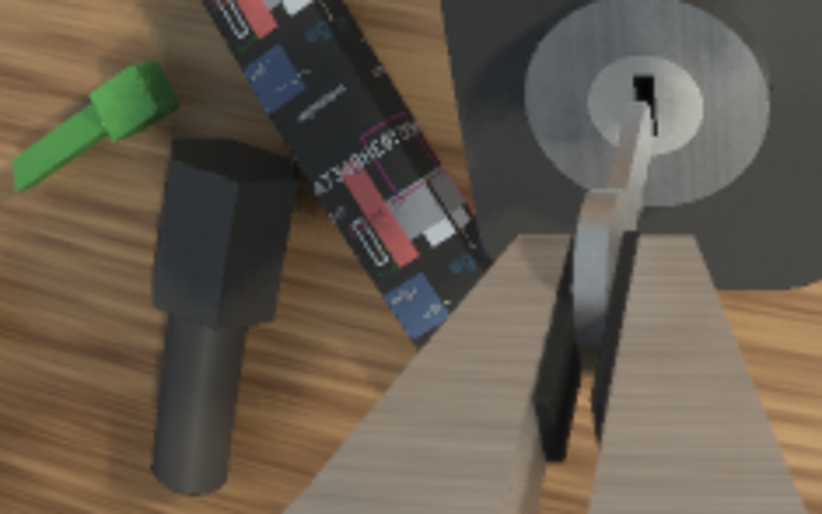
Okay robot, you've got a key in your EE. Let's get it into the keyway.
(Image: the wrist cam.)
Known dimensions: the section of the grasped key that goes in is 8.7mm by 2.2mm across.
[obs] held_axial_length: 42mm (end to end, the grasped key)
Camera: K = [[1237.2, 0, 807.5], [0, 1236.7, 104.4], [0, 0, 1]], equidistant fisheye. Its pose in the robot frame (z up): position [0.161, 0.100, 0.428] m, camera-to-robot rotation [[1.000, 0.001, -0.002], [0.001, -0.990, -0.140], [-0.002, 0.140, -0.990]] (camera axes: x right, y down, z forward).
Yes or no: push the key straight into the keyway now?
Yes. It's lined up and straight, so guide it straight in.
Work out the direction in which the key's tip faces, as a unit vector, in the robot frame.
[0.00, 0.39, -0.92]
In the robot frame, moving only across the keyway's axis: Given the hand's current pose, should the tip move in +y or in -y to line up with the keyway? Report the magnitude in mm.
0.0 mm
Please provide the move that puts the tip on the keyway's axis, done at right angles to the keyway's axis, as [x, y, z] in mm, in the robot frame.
[0.0, 0.0, 0.0]
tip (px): x=642, y=119
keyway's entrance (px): x=645, y=106
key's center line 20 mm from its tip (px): x=621, y=214
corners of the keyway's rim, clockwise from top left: x=633, y=75, x=653, y=75, x=657, y=136, x=638, y=136
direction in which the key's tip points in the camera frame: [0.01, -0.51, 0.86]
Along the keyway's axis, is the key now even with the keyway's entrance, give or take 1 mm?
no
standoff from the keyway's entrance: 3.1 mm
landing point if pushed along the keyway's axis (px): x=645, y=106
